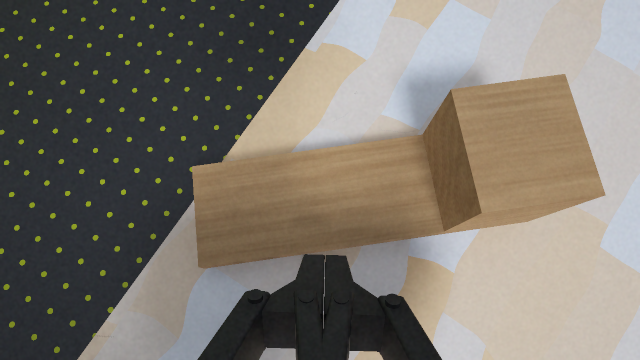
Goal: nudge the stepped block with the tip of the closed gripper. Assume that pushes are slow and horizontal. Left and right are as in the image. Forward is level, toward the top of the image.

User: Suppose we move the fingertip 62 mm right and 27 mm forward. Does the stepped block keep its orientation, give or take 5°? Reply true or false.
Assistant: false

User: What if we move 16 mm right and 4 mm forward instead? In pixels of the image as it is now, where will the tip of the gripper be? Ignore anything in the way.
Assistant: [369, 261]

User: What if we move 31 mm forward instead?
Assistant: [324, 187]

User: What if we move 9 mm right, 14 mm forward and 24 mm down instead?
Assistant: [345, 241]

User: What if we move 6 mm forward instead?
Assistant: [324, 255]

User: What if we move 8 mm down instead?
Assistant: [324, 273]
